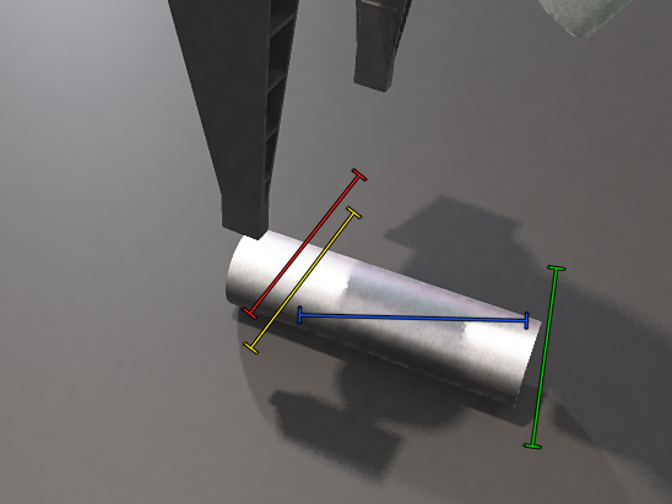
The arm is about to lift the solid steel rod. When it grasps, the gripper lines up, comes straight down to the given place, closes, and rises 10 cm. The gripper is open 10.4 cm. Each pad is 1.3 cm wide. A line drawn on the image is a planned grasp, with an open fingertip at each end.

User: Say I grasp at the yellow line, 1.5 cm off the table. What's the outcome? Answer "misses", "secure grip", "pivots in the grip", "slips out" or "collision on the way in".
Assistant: pivots in the grip
